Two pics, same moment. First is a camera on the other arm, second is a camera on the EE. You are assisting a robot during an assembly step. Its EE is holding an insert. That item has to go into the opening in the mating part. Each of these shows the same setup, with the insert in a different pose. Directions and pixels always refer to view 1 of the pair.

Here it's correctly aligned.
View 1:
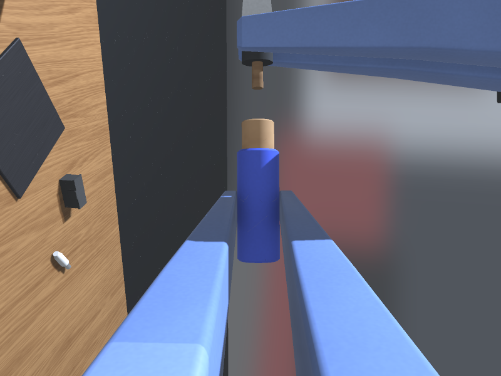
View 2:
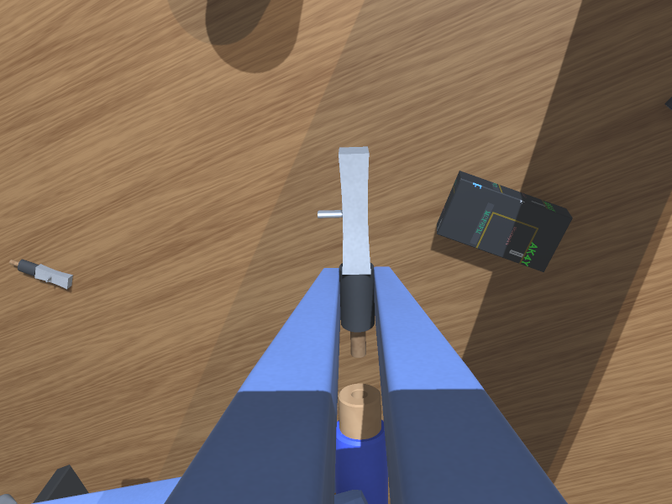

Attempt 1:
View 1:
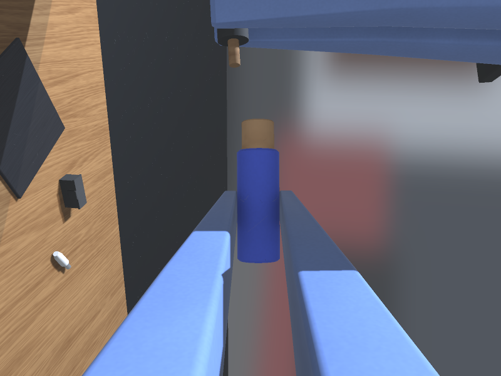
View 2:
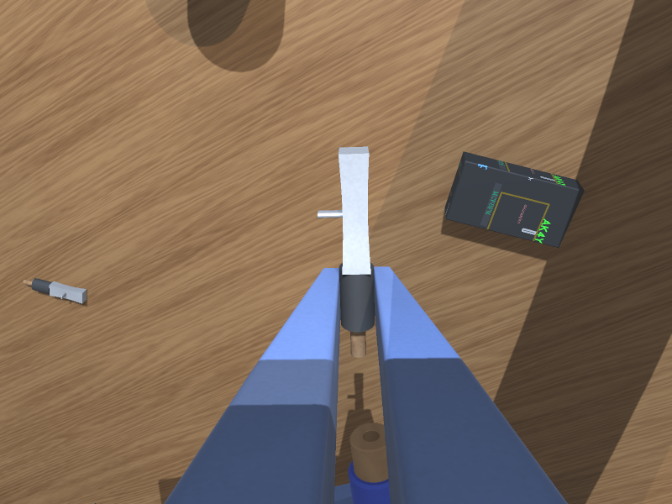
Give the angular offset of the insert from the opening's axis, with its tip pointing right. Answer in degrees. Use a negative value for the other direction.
+3
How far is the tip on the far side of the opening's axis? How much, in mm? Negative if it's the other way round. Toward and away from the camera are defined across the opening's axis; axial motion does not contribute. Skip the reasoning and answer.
-0.6
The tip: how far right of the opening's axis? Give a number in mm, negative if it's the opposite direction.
-7.0
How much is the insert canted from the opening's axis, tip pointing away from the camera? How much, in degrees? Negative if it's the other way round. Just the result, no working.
-6
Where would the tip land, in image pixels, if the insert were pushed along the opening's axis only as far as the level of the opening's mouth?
(234, 121)

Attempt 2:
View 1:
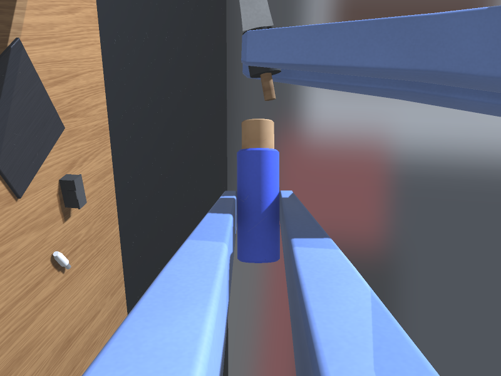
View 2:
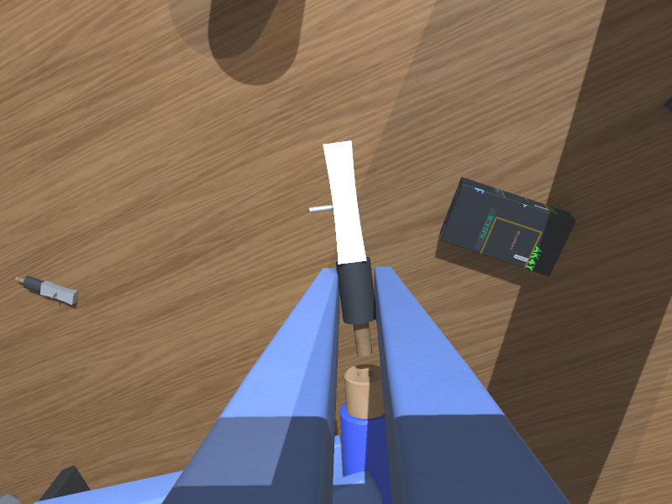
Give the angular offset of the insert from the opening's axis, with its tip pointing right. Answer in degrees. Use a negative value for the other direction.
+10
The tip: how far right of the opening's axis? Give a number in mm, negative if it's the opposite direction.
+3.9
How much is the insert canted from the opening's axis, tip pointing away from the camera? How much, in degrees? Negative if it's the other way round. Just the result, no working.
+5
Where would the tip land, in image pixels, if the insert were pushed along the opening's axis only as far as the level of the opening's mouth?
(270, 121)

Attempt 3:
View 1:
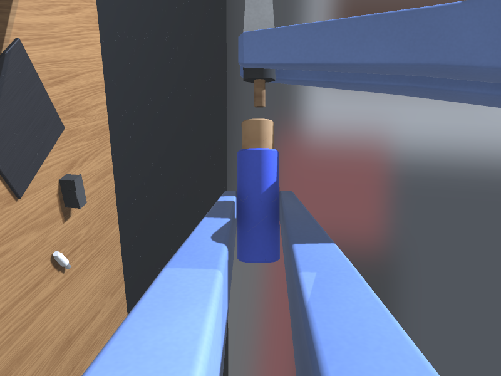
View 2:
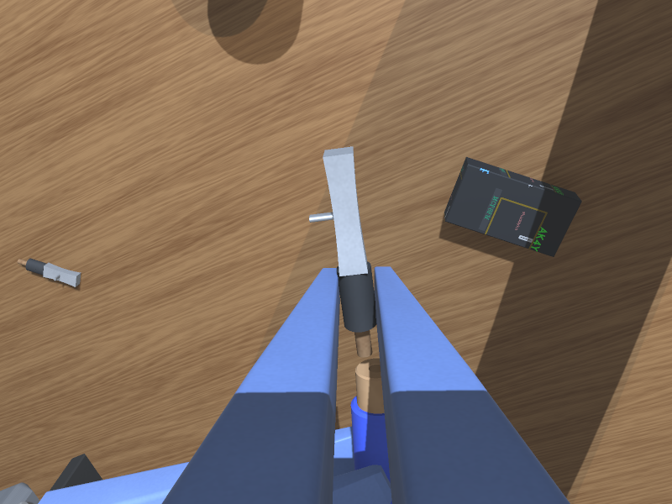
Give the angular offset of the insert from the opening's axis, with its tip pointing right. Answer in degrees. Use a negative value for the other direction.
0
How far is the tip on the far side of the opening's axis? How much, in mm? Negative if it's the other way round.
-2.6
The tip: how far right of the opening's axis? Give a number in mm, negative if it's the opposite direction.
+0.5
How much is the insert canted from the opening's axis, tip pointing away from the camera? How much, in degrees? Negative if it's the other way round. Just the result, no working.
+4
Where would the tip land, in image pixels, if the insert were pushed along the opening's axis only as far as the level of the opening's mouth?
(259, 119)

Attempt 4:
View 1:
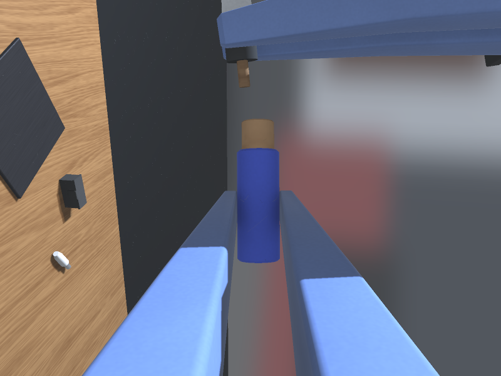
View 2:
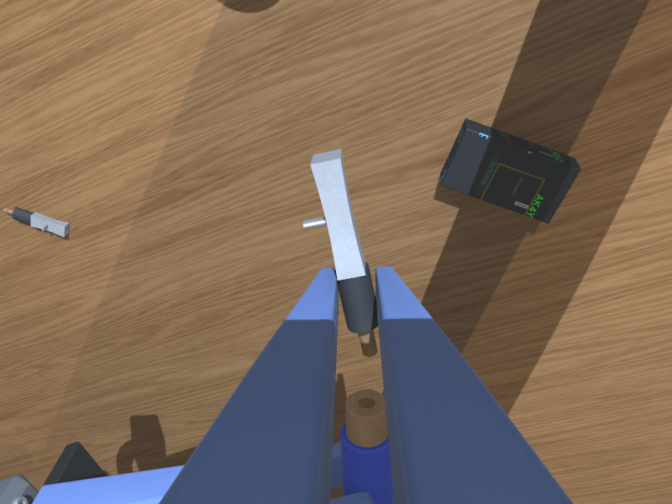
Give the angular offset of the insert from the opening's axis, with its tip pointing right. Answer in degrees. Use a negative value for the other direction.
+5
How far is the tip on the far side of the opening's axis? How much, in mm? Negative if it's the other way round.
+1.2
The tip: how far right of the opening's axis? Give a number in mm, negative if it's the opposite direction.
-4.0
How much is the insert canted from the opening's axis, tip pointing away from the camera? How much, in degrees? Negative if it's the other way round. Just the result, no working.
+10
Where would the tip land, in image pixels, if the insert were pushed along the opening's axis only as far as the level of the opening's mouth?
(244, 122)

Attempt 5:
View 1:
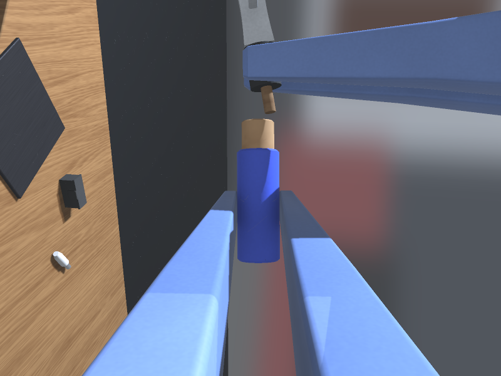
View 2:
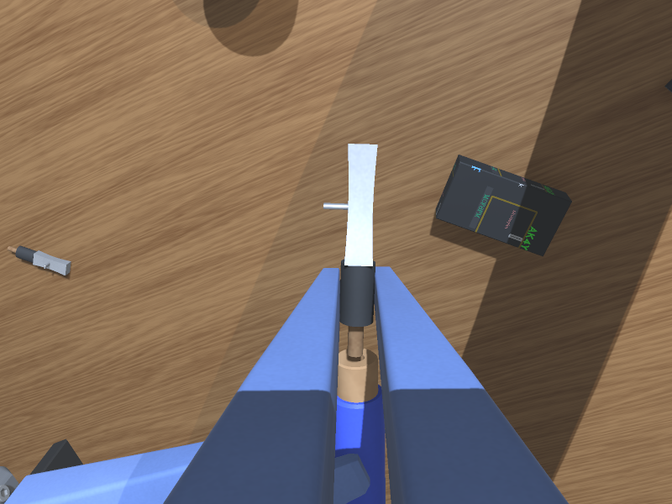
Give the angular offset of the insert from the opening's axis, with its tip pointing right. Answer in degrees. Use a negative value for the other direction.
+9
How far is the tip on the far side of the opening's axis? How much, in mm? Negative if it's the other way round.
-0.2
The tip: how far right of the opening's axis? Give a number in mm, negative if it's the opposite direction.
+3.9
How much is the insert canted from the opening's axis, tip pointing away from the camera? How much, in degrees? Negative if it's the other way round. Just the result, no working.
-3
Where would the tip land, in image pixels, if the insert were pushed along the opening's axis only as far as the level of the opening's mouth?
(270, 121)
